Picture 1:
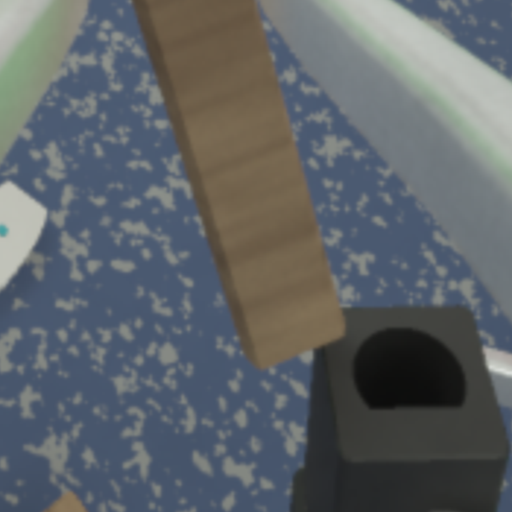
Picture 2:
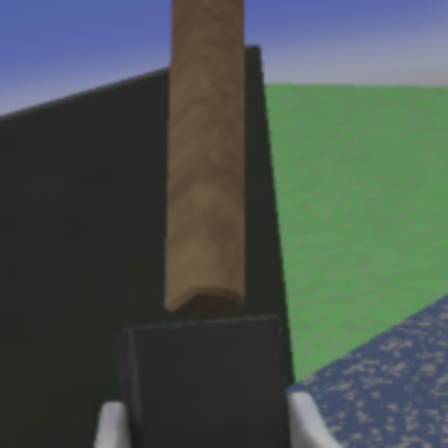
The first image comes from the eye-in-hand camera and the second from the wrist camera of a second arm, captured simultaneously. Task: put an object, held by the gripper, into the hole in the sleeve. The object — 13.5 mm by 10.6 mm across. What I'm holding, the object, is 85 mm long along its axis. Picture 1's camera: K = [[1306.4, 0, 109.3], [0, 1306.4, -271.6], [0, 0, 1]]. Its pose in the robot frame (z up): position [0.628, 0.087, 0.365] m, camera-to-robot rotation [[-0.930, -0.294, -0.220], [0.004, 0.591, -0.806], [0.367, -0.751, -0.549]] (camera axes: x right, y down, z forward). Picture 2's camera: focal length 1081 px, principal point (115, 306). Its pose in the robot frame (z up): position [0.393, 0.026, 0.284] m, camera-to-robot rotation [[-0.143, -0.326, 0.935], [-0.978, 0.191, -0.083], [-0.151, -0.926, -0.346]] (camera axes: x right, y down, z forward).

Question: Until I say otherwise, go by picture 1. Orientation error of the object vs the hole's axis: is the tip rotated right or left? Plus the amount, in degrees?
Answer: Right, 16°

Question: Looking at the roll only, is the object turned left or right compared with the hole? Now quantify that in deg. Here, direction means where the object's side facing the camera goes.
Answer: Right, 14°

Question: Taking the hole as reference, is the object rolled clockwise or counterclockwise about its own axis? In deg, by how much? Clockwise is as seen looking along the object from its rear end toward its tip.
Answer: Counterclockwise, 14°

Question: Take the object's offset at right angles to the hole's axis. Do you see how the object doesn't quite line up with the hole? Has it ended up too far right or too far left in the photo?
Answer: It's ended up too far left.

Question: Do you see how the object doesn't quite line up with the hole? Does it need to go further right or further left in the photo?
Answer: It needs to go further right.

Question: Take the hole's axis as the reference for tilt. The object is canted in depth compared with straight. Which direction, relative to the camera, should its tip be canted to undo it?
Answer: Away from the camera

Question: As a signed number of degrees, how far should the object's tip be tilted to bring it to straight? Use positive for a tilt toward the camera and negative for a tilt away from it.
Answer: -4°
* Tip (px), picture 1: (293, 336)
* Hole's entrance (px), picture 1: (409, 377)
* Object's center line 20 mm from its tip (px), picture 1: (257, 216)
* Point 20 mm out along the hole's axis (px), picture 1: (424, 272)
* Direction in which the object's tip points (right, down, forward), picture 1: [0.27, 0.89, 0.36]
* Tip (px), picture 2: (201, 305)
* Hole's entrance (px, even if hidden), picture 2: (192, 324)
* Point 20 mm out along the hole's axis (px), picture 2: (179, 184)
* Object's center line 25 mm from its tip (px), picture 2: (202, 159)
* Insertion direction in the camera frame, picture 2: [0.09, 0.99, -0.06]
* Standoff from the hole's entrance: 3.2 mm
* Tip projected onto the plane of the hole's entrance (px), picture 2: (203, 326)
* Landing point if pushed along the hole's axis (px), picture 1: (292, 352)
